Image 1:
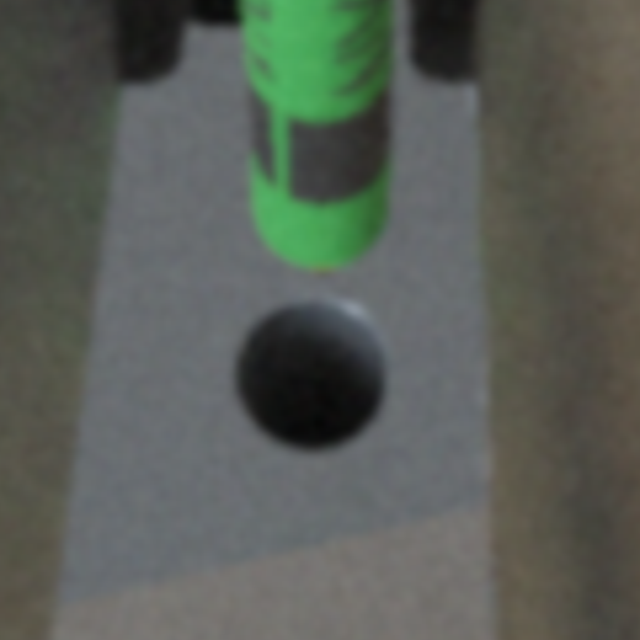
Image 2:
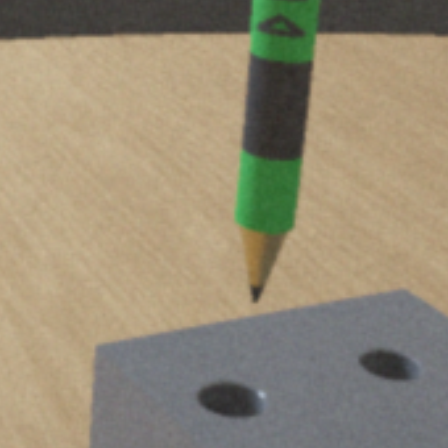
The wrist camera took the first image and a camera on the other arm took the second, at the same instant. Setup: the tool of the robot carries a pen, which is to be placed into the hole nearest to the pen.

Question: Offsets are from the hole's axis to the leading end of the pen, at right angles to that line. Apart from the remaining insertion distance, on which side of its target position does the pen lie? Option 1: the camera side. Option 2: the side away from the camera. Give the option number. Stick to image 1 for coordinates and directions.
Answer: 2

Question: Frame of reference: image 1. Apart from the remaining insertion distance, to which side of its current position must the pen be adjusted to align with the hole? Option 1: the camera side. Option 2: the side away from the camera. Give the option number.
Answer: 1

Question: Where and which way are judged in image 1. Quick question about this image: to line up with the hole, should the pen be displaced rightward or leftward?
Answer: It should be displaced leftward.
